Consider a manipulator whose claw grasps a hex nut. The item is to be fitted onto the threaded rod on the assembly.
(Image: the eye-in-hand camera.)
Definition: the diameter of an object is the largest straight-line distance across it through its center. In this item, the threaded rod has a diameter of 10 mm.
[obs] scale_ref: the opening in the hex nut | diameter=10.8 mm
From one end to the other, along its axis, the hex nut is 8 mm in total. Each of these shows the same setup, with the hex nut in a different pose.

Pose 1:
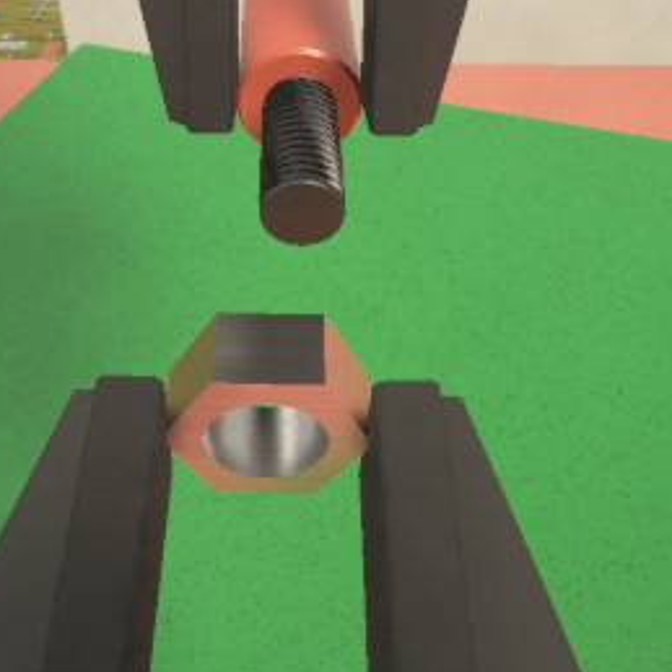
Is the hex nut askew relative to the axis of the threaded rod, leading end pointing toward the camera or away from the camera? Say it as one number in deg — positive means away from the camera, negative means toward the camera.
1
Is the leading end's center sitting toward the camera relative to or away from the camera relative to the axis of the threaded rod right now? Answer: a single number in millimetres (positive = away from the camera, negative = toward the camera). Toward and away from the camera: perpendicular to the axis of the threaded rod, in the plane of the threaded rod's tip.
0.3
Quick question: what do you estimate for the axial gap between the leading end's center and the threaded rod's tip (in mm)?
22.5 mm

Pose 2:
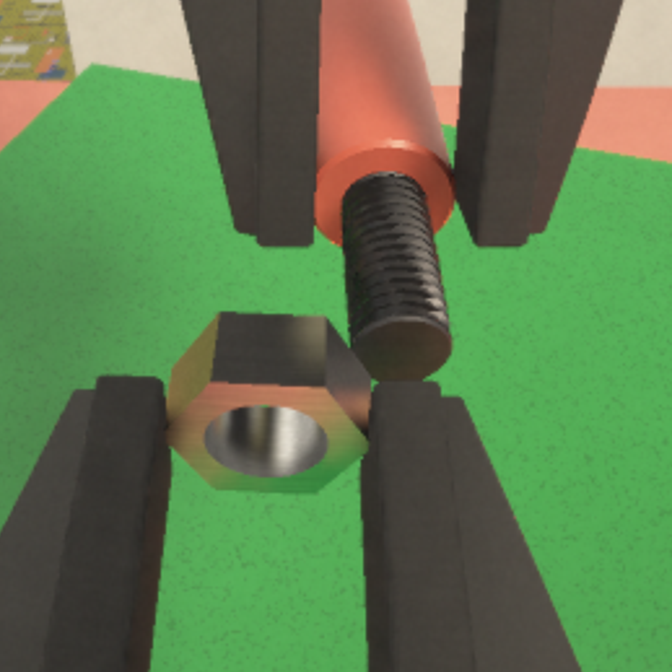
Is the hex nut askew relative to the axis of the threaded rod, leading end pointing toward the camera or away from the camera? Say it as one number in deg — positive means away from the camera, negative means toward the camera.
0
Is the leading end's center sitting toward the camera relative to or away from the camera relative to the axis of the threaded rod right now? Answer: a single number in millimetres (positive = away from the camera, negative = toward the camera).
0.2
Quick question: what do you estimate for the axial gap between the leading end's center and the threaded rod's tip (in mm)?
1.0 mm

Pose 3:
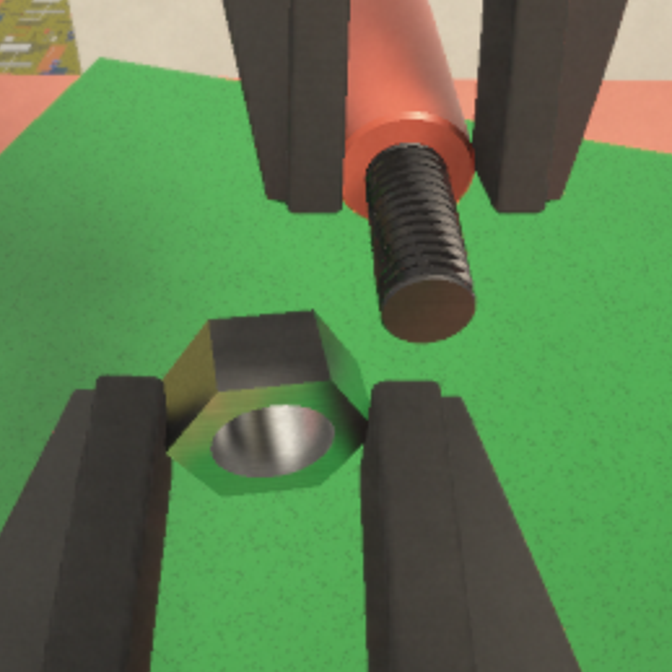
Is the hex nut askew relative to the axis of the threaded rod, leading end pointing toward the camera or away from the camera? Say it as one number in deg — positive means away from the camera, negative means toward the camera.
-2
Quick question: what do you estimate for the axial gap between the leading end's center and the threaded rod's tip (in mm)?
6.3 mm

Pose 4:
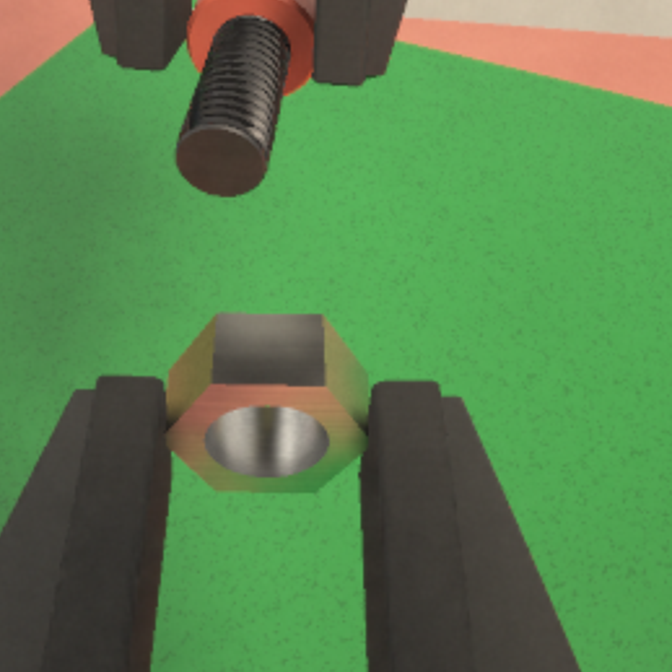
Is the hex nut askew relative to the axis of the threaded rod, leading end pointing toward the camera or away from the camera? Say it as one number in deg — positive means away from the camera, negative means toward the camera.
4
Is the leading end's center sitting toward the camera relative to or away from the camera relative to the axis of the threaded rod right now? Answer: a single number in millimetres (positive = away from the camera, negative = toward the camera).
7.5
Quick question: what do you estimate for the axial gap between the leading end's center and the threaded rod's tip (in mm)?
18.8 mm

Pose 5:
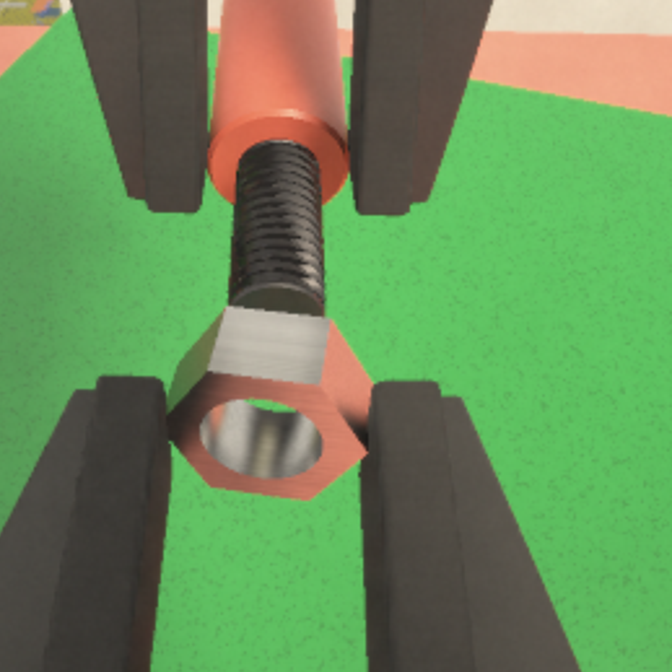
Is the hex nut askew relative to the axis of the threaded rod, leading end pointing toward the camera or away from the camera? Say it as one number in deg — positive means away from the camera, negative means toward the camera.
8
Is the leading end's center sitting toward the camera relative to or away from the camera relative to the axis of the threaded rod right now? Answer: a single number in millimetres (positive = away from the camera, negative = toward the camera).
0.1
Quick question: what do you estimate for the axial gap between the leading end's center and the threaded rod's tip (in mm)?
6.7 mm
